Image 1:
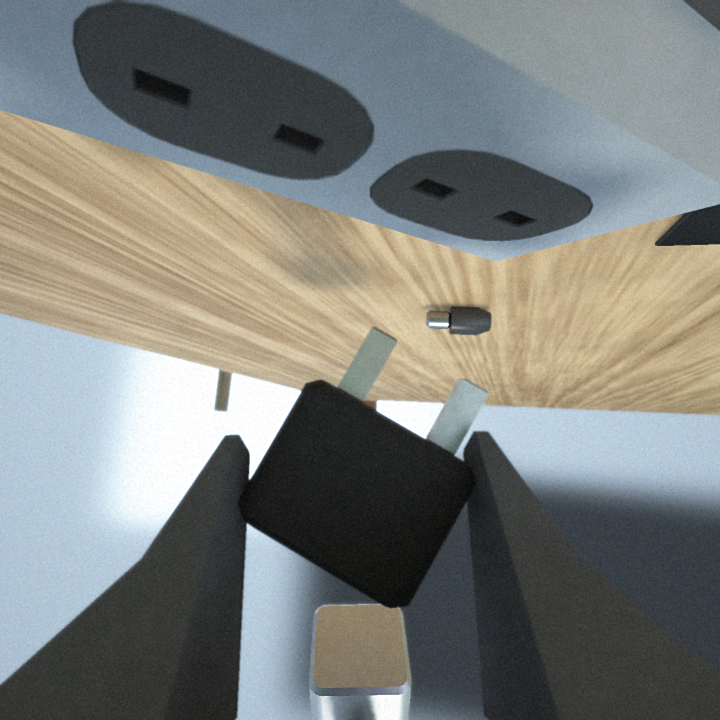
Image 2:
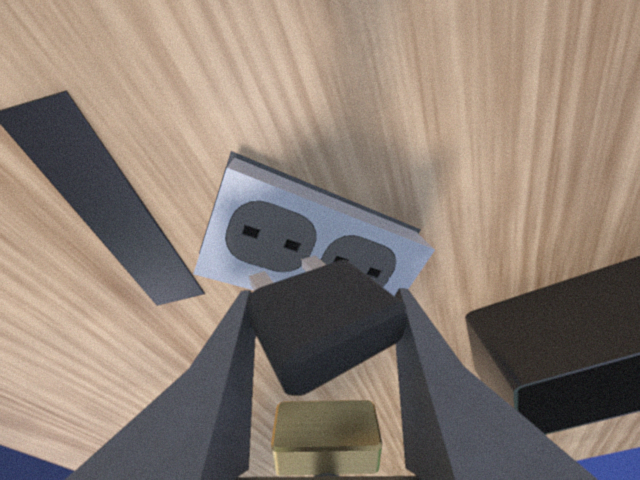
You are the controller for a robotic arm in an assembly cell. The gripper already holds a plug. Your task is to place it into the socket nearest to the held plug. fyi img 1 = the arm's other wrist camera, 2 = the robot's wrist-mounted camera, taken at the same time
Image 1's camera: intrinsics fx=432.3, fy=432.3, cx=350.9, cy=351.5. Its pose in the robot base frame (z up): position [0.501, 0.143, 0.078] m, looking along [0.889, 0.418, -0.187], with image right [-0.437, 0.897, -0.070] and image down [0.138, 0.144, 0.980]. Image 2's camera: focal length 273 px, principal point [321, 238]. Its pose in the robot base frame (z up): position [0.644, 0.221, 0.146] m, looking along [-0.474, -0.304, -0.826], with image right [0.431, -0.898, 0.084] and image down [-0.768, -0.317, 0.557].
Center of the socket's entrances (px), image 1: [476, 205]
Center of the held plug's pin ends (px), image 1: [429, 358]
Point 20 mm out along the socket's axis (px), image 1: [465, 297]
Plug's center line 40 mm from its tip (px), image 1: [336, 522]
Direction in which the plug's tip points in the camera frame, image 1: [0.50, -0.86, 0.05]
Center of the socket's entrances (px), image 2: [272, 239]
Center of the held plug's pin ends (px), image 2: [283, 268]
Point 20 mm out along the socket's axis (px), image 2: [271, 259]
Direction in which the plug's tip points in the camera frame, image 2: [-0.51, -0.38, 0.77]
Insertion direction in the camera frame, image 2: [-0.14, -0.44, 0.89]
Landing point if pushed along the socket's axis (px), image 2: [282, 232]
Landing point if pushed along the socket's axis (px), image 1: [448, 207]

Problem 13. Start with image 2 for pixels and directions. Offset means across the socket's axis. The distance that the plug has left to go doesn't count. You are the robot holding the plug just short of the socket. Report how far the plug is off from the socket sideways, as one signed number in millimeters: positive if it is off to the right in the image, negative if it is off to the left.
+5.1 mm

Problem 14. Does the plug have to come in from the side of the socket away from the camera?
No

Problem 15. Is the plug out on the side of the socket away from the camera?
No

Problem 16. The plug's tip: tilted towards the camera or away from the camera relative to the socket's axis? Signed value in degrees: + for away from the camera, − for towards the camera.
+2

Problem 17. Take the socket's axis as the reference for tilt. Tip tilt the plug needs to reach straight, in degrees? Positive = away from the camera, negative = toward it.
-2°

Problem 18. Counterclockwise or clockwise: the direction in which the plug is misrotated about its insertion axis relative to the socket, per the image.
counterclockwise

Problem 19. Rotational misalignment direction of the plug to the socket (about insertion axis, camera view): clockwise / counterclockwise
counterclockwise

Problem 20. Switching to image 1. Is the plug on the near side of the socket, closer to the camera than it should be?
No
